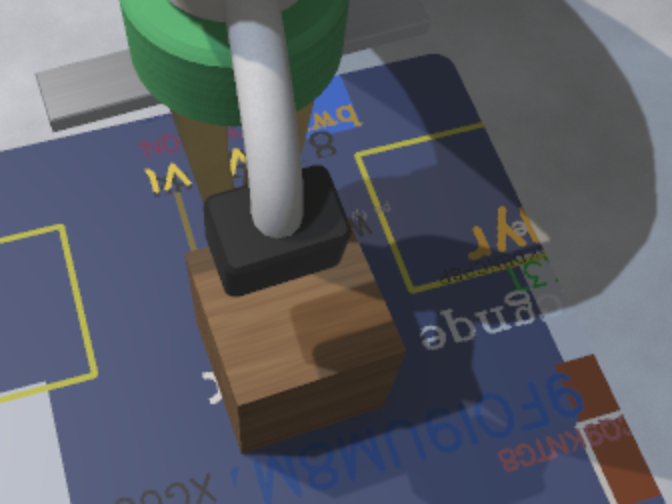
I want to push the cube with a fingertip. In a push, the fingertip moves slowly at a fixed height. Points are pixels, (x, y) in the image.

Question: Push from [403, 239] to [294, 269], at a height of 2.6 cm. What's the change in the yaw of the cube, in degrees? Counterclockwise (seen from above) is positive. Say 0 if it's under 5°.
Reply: 30

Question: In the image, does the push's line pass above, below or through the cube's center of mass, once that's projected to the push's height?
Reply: Above it

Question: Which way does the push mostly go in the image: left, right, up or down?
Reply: left
